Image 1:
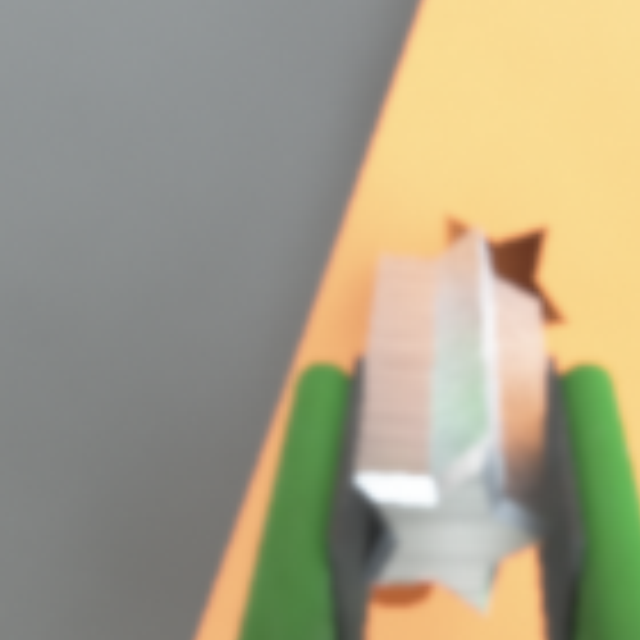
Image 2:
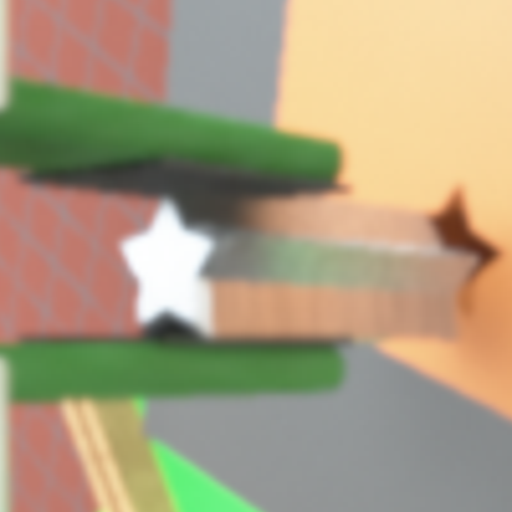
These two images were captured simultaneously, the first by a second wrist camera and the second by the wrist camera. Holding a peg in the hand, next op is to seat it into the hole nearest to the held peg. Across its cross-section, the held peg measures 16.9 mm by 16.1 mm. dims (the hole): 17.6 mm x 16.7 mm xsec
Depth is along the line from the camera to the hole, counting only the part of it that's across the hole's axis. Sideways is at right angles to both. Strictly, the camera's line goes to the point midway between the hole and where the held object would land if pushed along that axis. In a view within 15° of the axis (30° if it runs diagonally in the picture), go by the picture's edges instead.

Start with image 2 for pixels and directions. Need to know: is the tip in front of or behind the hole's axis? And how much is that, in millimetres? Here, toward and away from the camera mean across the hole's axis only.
Behind, 0.5 mm

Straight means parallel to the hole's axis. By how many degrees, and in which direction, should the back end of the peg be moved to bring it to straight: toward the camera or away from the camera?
8°, away from the camera

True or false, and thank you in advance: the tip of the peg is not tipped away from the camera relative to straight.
False

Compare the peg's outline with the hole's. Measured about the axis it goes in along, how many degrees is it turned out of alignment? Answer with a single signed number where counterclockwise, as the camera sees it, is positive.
+21 degrees

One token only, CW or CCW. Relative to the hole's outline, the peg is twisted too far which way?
CCW

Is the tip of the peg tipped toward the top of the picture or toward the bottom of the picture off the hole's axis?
Down
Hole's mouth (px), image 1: [490, 288]
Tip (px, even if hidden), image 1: [451, 296]
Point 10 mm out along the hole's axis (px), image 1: [474, 320]
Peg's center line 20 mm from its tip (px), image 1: [451, 394]
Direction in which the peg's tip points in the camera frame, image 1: [0.00, -0.58, 0.82]
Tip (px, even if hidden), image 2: [429, 283]
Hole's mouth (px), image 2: [449, 251]
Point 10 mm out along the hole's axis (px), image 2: [392, 262]
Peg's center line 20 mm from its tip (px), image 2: [318, 276]
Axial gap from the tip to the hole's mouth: 4.0 mm
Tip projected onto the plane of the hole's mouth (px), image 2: [451, 278]
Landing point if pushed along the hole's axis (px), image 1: [458, 284]

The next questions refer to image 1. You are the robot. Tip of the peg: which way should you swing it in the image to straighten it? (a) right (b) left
a
